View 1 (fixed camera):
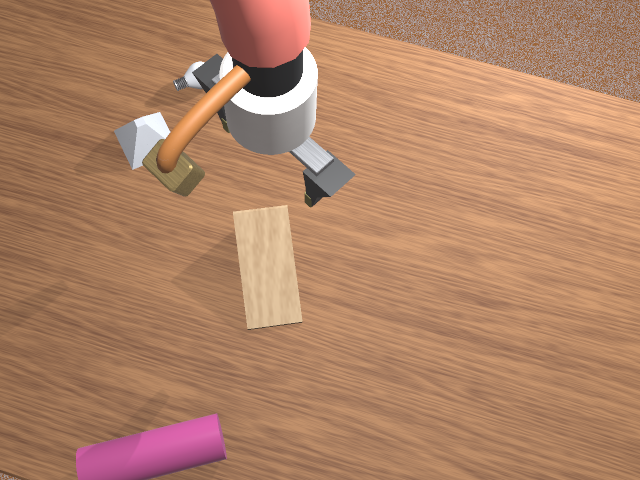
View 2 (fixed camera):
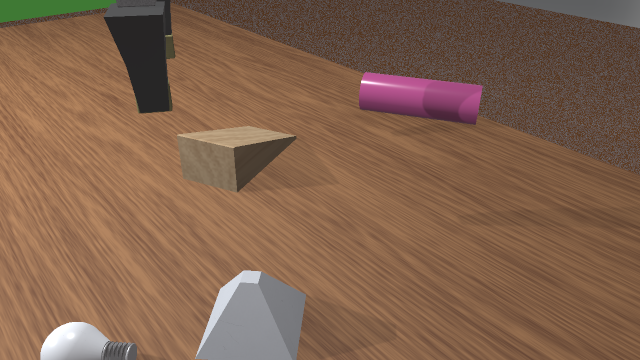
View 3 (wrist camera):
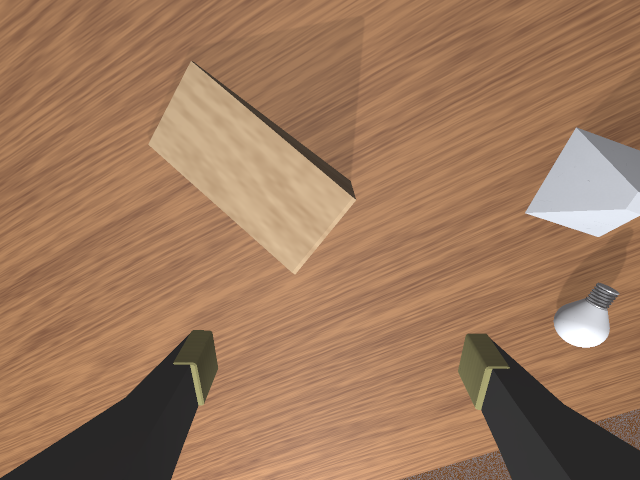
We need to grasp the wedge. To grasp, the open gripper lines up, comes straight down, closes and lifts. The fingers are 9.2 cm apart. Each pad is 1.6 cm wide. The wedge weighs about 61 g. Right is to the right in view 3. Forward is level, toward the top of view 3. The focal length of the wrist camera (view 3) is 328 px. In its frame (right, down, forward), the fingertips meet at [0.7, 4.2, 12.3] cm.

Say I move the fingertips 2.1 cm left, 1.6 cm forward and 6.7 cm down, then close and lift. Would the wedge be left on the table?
Yes.

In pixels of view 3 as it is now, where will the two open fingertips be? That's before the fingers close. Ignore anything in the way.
[211, 240] and [380, 241]

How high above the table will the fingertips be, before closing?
2.0 cm

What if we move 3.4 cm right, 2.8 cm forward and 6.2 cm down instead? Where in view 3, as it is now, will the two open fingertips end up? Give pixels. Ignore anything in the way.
[311, 223] and [491, 224]

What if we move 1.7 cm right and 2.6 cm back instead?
[265, 400] and [493, 403]
